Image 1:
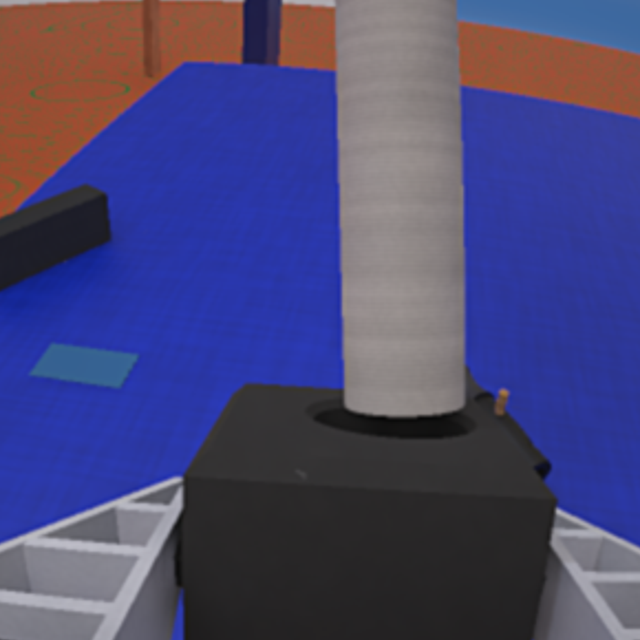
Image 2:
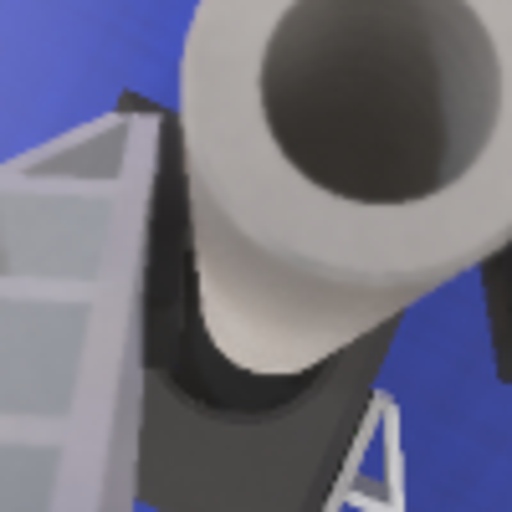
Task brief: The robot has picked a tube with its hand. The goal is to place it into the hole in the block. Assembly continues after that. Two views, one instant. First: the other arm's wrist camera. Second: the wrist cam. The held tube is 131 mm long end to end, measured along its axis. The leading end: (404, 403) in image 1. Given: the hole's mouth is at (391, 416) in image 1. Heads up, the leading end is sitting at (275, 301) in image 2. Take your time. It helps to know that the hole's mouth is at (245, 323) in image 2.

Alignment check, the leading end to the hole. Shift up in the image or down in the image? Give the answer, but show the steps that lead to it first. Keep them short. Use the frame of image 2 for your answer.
Leading end at (275, 301), hole at (245, 323)
Gap along the axis ≈ 1.1 mm
Pushed straight in, it lands at (274, 301)
Its miss has a component of 21.7 px up in the image
Scale that way ≈ 8.66 px/mm
Offset = 21.7 / 8.66 = 2.5 mm
=> Down
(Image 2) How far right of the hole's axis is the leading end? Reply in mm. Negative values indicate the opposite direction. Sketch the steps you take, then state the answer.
Leading end at (275, 301), hole at (245, 323)
Gap along the axis ≈ 1.1 mm
Pushed straight in, it lands at (274, 301)
Its miss has a component of 29.0 px right
Scale that way ≈ 8.66 px/mm
Offset = 29.0 / 8.66 = 3.3 mm
=> 3.3
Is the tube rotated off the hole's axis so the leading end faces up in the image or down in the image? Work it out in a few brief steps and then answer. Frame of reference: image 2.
Leading end at (275, 301)
50 mm back along its center line: (295, 262)
If it were straight, that would be at (339, 300)
The difference has a component of 38.2 px up in the image
At about 11.51 px/mm, that's 38.2 / 11.51 = 3.3 mm
Its back end leans asin(3.3 / 50) = 4° that way, so its leading end points down in the image
=> Down
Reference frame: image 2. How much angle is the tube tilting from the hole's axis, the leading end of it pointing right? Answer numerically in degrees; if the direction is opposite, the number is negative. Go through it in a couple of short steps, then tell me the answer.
Leading end at (275, 301)
50 mm back along its center line: (295, 262)
If it were straight, that would be at (339, 300)
The difference has a component of 44.3 px left
At about 11.45 px/mm, that's 44.3 / 11.45 = 3.9 mm
Its back end leans asin(3.9 / 50) = 4° that way, so its leading end points right
=> 4
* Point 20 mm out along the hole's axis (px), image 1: (404, 268)
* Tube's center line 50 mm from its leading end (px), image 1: (397, 48)
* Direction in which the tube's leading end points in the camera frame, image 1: [0.02, 0.97, 0.24]
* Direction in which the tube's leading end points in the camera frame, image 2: [-0.05, 0.23, 0.97]
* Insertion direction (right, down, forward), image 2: [-0.12, 0.17, 0.98]
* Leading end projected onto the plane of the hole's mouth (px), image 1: (403, 411)
